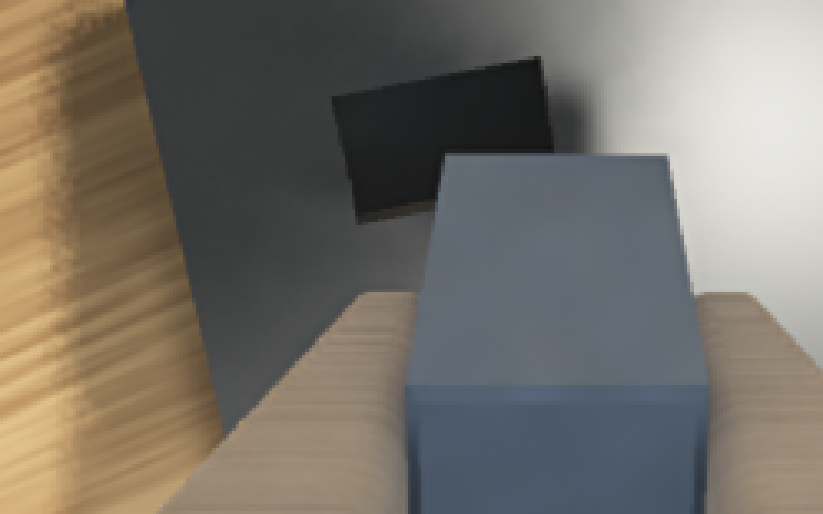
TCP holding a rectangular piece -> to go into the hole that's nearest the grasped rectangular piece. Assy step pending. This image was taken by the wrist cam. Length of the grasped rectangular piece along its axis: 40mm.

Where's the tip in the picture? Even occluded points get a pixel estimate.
x=556, y=215
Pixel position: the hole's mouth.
x=449, y=141
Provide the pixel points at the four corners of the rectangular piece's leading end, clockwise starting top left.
x=456, y=160, x=656, y=161, x=654, y=269, x=458, y=269
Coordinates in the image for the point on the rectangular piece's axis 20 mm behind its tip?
x=557, y=325
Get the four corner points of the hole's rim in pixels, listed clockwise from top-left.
x=330, y=97, x=541, y=55, x=564, y=183, x=357, y=225
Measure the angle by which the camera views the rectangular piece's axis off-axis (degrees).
20
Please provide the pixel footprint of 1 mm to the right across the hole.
13.0
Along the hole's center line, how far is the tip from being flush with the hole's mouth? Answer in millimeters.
Unclear when looking along the axis: roughly 4 to 19 mm. A side view would help.
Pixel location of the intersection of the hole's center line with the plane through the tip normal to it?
x=459, y=170
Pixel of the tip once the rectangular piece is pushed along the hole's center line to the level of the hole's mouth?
x=540, y=183
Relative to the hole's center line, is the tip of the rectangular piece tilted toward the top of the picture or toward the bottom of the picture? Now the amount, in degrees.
6° up
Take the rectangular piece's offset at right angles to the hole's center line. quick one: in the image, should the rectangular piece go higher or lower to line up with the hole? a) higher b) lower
a
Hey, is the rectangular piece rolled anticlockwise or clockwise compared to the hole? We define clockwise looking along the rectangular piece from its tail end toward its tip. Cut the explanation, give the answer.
clockwise
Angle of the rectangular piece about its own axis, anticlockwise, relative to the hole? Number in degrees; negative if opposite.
-10
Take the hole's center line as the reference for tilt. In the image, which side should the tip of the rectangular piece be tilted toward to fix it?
Left
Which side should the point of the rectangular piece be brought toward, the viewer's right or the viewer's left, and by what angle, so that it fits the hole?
The viewer's left, 7°
